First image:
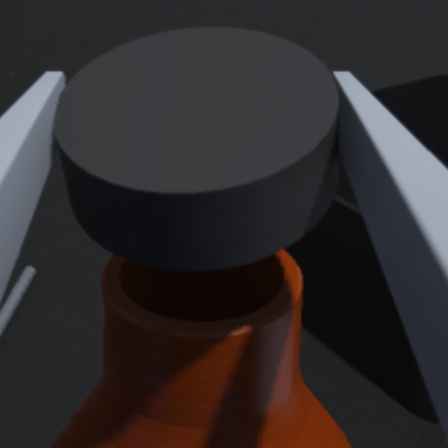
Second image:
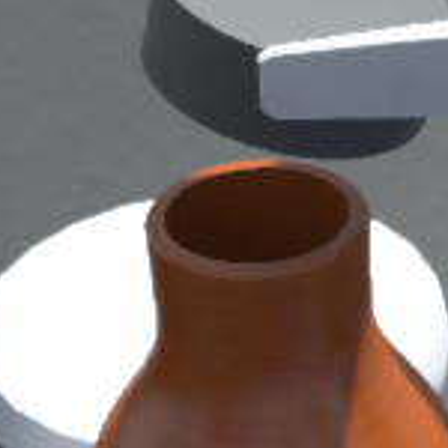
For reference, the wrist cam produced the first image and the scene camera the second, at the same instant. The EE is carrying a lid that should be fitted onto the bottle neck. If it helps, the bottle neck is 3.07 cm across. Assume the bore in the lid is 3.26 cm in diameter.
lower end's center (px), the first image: (202, 173)
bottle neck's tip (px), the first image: (201, 272)
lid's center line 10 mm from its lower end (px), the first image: (196, 115)
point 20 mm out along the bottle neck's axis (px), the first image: (201, 151)
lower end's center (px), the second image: (286, 79)
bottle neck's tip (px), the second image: (257, 213)
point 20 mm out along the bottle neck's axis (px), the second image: (246, 76)
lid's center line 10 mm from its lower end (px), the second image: (302, 8)
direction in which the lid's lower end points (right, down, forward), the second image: [-0.23, 0.73, 0.64]
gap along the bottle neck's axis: 19.0 mm
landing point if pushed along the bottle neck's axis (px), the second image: (293, 208)
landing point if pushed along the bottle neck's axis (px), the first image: (202, 290)
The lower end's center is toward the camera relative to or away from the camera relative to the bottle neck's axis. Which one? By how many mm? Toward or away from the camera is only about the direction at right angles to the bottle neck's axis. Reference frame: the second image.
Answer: away, 0.6 mm
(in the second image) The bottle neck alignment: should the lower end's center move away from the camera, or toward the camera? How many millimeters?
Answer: toward, 0.6 mm
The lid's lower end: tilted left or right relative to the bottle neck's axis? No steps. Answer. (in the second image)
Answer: left
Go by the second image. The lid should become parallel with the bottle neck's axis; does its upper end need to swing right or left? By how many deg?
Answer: left, 15°
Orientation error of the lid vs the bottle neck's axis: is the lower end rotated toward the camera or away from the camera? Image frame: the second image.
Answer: away
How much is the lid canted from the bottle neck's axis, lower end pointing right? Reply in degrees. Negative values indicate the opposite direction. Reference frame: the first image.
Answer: 5
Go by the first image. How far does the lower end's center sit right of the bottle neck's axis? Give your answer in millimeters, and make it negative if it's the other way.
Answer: 0.1
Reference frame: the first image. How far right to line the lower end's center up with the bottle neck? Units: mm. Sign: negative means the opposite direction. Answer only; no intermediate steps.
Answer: -0.1
